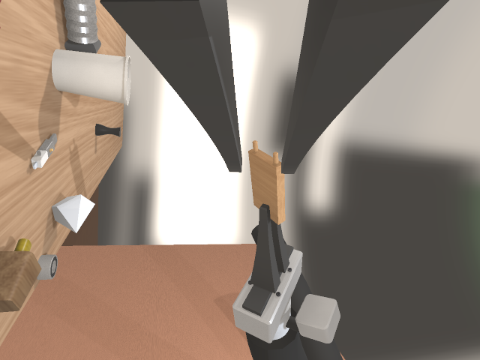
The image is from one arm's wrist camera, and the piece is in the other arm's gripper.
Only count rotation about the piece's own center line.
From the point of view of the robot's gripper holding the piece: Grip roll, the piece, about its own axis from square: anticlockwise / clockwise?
Anticlockwise
